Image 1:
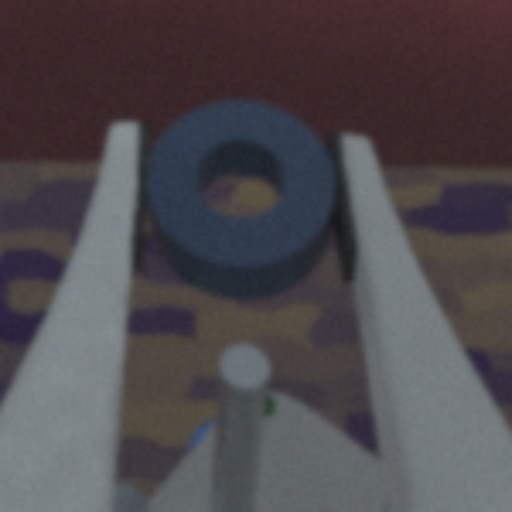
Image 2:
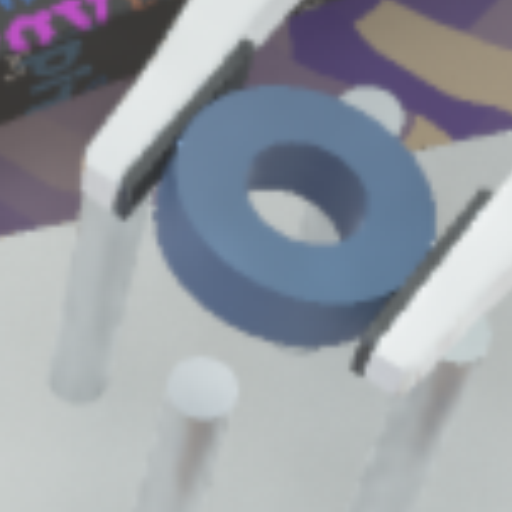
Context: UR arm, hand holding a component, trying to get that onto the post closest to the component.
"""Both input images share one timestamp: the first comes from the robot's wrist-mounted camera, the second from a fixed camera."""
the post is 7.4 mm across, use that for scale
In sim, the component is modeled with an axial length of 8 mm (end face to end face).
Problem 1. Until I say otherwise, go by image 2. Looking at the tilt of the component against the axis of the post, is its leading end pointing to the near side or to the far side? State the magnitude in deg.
9° to the near side
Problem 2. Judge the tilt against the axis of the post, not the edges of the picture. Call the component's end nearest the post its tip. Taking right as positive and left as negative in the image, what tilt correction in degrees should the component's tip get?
8°
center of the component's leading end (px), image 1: [240, 212]
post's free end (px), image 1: [244, 365]
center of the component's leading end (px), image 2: [281, 239]
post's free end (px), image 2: [202, 387]
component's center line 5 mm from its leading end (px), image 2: [298, 208]
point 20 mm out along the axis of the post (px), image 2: [230, 292]
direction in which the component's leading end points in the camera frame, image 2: [-0.22, 0.52, 0.82]
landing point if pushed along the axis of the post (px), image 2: [234, 389]
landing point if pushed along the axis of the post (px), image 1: [226, 376]
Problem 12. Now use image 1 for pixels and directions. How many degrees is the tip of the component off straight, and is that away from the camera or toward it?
11°, away from the camera
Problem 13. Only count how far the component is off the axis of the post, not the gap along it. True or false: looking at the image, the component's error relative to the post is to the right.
False
